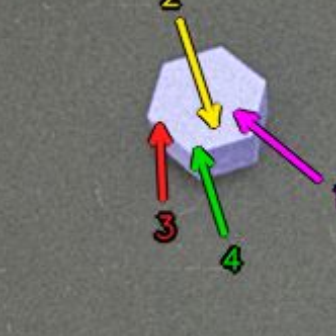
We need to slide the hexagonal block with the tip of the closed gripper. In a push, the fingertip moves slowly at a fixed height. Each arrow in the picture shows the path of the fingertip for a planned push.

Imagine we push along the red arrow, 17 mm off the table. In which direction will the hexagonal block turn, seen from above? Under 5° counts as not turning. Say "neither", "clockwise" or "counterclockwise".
clockwise
